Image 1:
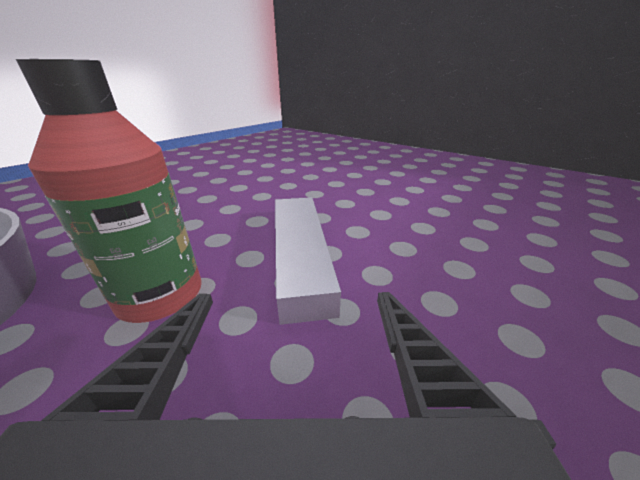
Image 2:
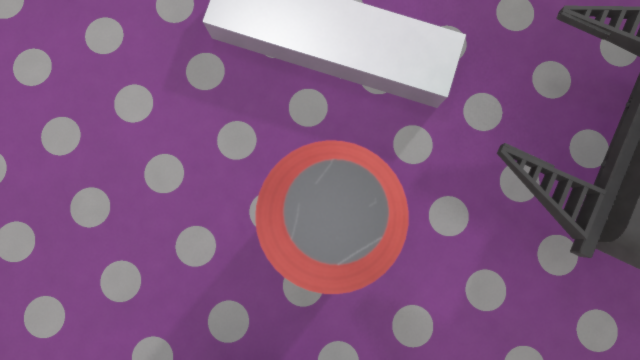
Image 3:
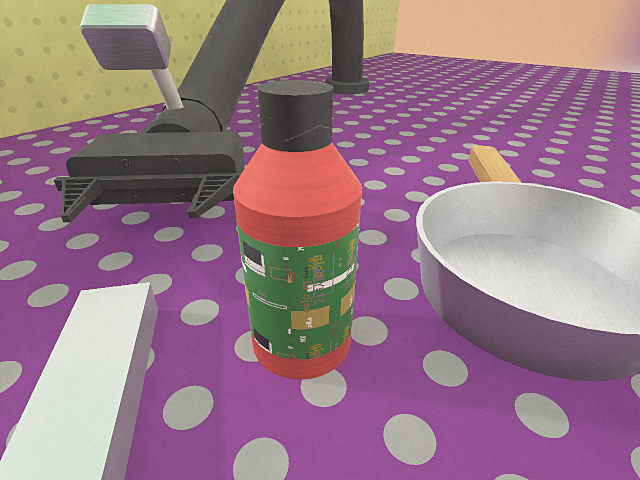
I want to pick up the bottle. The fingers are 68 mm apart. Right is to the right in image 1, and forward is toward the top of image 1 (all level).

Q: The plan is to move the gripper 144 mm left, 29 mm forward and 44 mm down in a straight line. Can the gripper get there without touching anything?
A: No
